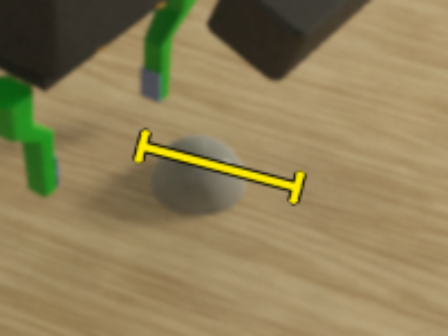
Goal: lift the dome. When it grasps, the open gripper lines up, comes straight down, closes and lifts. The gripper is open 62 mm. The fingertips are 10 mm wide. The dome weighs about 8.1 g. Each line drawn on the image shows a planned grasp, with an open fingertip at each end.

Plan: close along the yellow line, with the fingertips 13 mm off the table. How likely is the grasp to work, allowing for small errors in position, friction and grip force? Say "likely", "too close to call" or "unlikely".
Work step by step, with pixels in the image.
Open fingertips: [142, 146] and [296, 187]
Way in: clear.
The fingers overlap it by 6 mm from their tips.
They meet a corner or a slope.
That's too steep for friction to hold.
Answer: unlikely
